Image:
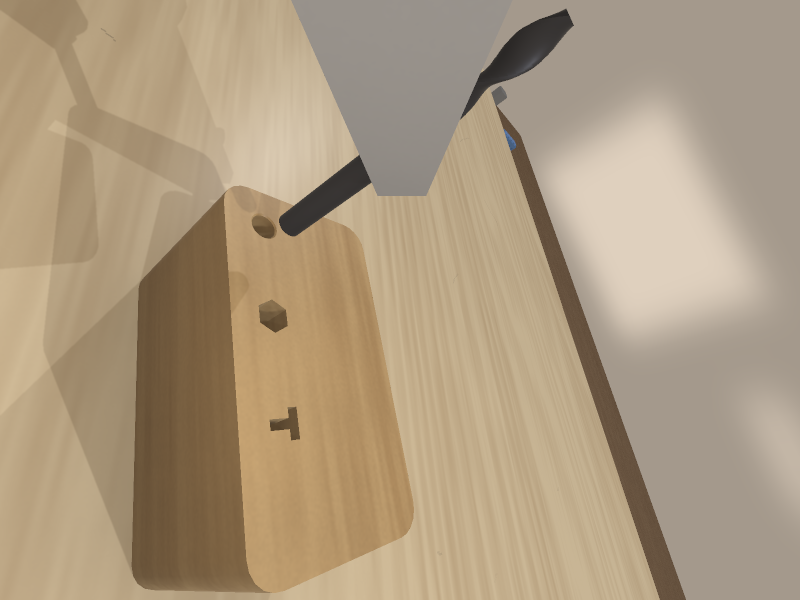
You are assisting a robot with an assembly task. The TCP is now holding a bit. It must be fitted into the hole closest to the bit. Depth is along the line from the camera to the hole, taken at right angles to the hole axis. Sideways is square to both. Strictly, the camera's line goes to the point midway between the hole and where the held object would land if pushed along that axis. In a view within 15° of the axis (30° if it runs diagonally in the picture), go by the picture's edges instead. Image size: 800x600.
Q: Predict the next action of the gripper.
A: Shift the bit 2.9 mm toward the top of the picture and 3.7 mm further from the camera. Then push it straight in.
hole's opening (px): (264, 226)
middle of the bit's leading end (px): (287, 226)
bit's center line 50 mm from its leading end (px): (539, 39)
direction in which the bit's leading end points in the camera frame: [-0.76, 0.34, 0.55]
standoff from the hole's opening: 7.8 mm
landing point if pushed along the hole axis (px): (264, 245)
